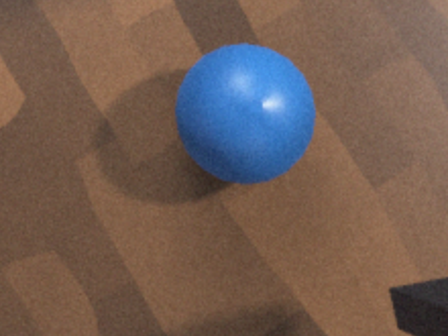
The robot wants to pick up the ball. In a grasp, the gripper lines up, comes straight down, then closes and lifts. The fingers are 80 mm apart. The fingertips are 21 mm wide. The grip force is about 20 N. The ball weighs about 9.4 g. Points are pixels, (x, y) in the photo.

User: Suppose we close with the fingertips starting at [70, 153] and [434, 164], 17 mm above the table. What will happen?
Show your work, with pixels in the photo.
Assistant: Way in: clear.
The fingers overlap it by 14 mm from their tips.
Width at the pads: 30 mm
Once gripped, the pads press on it about 10° from head-on.
Weight: about 9.4 g
Center of mass: [244, 113], 7 mm horizontally from the middle of where it's gripped
The pads can hold that.
Answer: It's held firmly, and lifts cleanly.
